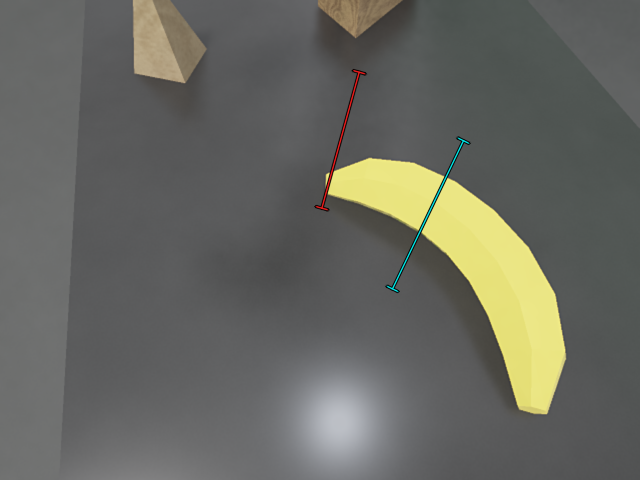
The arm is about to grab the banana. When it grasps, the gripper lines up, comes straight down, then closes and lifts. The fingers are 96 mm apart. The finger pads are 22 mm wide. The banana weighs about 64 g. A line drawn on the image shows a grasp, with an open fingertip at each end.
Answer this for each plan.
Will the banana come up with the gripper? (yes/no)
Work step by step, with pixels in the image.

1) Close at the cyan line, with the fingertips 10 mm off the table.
Open fingertips: (392, 288) and (463, 140)
Way in: clear.
The fingers overlap it by 16 mm from their tips.
Width at the pads: 34 mm
Once gripped, the pads press on it about 5° from head-on.
Weight: about 64 g
Center of mass: (458, 244), 21 mm horizontally from the middle of where it's gripped
The pads can hold that.
Answer: yes
